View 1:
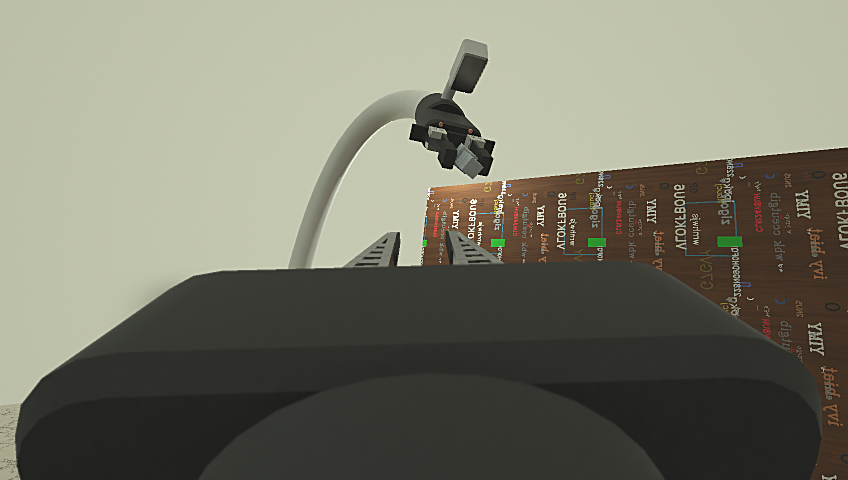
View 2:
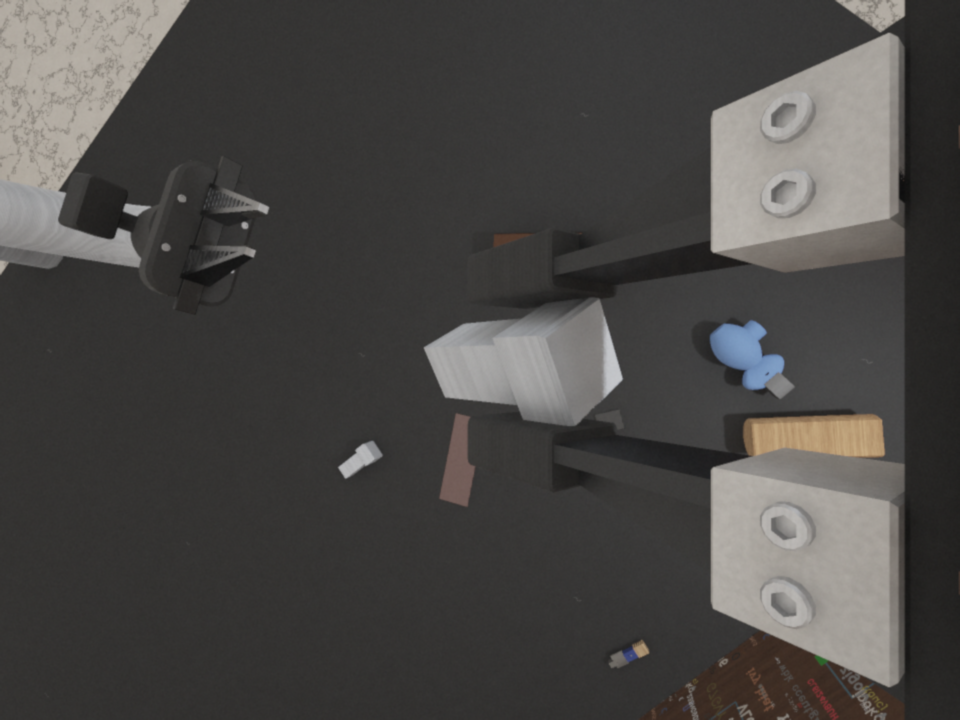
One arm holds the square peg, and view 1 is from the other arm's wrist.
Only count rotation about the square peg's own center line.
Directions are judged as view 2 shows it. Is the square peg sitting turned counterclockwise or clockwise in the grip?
counterclockwise
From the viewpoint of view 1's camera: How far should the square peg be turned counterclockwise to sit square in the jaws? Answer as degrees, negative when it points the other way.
27
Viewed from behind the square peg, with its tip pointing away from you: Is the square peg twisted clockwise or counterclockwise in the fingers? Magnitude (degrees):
counterclockwise, 27 deg
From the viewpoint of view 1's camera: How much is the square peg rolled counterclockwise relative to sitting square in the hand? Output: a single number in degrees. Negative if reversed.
-27
